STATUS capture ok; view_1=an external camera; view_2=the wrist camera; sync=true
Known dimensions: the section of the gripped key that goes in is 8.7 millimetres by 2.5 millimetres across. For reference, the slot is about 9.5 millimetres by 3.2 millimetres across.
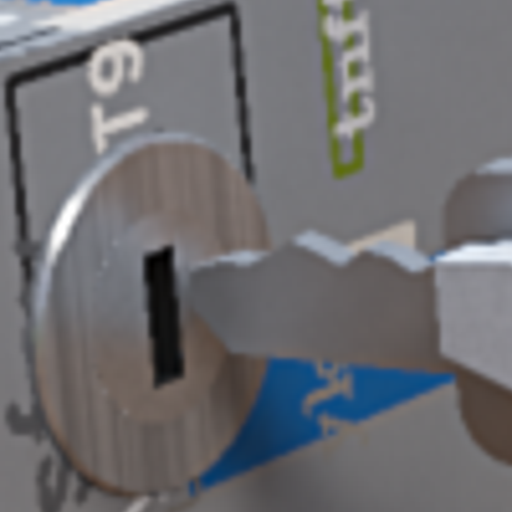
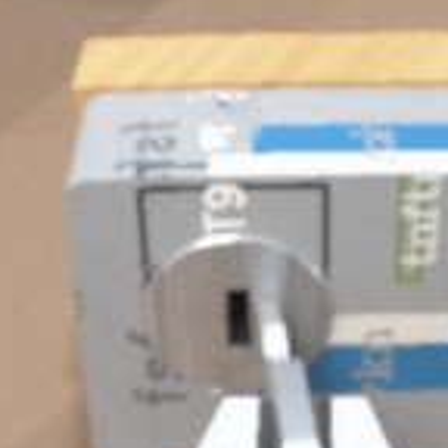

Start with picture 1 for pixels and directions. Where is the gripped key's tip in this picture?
(200, 283)
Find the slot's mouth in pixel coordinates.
(163, 316)
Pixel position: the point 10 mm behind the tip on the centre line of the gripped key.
(320, 294)
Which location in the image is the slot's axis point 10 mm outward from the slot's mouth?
(275, 332)
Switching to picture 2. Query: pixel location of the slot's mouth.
(238, 318)
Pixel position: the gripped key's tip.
(267, 310)
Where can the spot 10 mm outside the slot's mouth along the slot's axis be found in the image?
(237, 365)
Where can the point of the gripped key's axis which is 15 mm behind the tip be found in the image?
(278, 380)
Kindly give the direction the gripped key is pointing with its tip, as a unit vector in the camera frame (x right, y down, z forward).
[-0.12, -0.60, 0.79]
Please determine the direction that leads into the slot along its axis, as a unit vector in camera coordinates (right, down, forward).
[-0.03, -0.62, 0.79]
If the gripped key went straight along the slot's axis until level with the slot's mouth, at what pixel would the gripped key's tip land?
(267, 309)
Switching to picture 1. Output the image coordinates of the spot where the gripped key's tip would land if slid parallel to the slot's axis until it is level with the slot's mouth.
(197, 283)
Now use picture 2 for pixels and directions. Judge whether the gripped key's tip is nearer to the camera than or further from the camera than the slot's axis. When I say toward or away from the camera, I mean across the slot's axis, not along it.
Nearer
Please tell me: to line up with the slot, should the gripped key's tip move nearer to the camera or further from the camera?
Further
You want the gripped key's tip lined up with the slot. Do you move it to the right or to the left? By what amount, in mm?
Left, 3.7 mm
